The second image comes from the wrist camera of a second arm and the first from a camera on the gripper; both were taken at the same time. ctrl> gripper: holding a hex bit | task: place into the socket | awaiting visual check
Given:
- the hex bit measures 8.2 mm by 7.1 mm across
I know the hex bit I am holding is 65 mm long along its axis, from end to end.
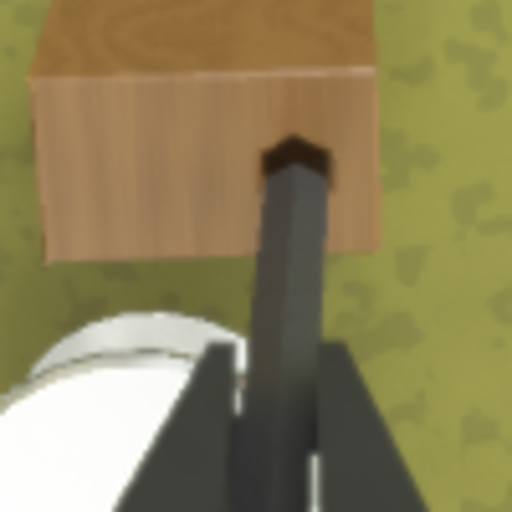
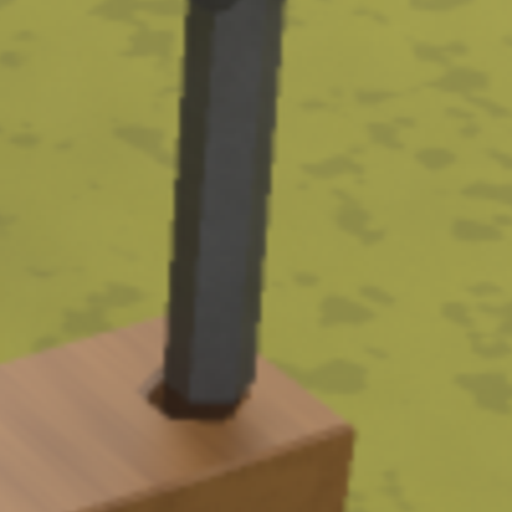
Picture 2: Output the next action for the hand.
Roll the hex bit 2° counterclockwise, as seen from its back end. Move the hex bit 1.2 mm left and 1.1 mm away from the camera. Then slide it straight in.
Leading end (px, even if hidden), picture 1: (296, 193)
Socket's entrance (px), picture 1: (294, 173)
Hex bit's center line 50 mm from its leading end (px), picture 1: (275, 469)
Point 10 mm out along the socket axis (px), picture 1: (293, 219)
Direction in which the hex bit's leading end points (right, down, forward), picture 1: [0.03, -0.30, 0.95]
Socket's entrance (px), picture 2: (194, 393)
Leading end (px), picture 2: (208, 384)
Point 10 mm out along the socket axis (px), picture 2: (205, 296)
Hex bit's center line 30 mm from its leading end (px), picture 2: (230, 81)
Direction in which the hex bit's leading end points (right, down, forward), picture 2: [-0.01, 0.82, 0.57]
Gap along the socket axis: 1.7 mm
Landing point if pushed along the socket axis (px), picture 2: (206, 401)
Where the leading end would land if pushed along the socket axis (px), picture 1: (296, 185)
